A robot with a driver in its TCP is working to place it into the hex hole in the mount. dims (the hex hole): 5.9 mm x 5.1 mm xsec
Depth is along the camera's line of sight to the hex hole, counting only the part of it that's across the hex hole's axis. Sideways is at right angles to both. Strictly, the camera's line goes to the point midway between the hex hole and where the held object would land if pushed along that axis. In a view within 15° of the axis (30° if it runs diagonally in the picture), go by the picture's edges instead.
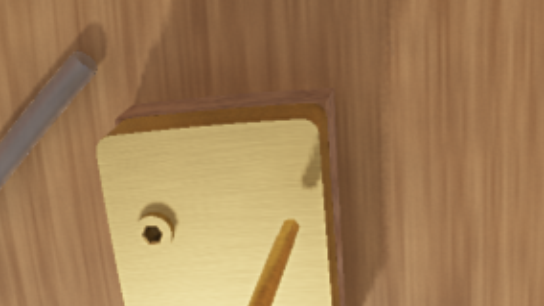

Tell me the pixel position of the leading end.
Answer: (290, 226)
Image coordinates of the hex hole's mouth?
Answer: (152, 235)
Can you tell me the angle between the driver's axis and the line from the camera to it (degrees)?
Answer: 25.3
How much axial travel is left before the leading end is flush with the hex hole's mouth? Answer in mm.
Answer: 7 mm
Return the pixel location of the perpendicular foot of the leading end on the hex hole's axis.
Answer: (145, 244)
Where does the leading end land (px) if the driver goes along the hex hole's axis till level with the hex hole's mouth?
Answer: (294, 217)
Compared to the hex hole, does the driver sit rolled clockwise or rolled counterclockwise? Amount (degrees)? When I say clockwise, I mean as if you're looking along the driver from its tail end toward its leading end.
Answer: Hard to tell from this view: probably between 23.0 degrees clockwise and 5.0 degrees counterclockwise. I'd look again from closer, or from another side.
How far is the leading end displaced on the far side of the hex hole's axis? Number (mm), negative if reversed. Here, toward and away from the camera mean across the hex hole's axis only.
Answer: -27
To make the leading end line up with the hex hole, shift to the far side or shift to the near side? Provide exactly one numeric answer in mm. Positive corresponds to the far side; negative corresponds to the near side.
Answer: 27
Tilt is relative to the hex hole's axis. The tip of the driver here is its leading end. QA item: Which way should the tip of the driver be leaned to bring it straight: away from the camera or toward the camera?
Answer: The tip should be leaned 1.9° away from the camera.
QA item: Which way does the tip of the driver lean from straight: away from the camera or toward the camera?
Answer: The tip leans 1.9° toward the camera.
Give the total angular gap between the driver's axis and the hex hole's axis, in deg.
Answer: 2.0
